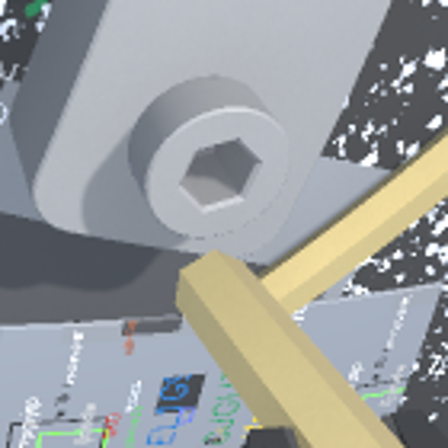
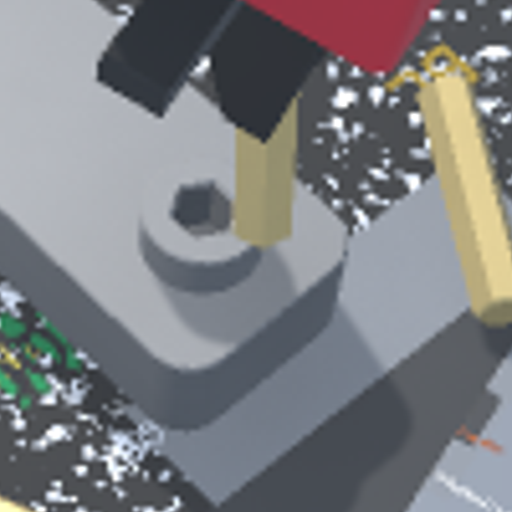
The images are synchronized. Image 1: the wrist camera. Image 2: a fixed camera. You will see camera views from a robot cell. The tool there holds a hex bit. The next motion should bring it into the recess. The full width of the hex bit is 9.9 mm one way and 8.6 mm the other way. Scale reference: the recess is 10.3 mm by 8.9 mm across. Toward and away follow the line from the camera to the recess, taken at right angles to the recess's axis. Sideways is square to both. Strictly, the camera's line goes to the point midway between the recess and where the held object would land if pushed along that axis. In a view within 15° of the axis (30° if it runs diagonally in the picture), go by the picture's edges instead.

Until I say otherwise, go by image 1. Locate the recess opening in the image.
(220, 176)
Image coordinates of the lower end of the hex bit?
(207, 280)
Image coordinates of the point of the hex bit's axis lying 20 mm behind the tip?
(274, 366)
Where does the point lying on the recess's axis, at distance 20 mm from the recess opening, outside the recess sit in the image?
(274, 267)
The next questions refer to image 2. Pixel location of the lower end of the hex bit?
(262, 226)
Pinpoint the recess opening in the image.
(204, 209)
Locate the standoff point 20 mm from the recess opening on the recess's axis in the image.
(213, 137)
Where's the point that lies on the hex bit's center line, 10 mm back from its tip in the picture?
(263, 183)
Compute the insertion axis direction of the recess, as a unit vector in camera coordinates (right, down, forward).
[0.02, 0.48, 0.88]
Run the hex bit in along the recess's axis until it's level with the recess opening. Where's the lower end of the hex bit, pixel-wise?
(258, 251)
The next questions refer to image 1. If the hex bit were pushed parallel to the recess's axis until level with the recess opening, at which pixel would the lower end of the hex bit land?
(190, 246)
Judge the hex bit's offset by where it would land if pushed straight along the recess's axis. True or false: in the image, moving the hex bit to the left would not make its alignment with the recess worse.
False
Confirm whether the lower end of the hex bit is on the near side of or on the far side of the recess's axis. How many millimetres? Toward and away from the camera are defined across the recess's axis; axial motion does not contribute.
8 mm to the far side
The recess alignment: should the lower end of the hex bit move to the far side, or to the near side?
near side
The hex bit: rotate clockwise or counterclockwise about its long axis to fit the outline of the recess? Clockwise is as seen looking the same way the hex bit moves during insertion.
clockwise
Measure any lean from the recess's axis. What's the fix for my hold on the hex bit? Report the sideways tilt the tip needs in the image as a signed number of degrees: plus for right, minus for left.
7°
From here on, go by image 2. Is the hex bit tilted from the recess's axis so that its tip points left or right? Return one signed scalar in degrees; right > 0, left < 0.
4
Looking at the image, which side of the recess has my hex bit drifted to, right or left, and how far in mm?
Right, 9 mm
